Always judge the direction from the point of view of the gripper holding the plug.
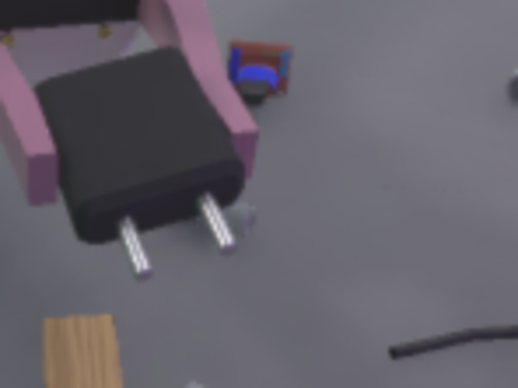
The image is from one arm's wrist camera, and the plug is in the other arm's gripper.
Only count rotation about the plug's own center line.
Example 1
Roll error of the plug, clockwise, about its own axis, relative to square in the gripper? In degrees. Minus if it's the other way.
+10
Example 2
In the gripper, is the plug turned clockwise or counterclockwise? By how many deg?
clockwise, 10°
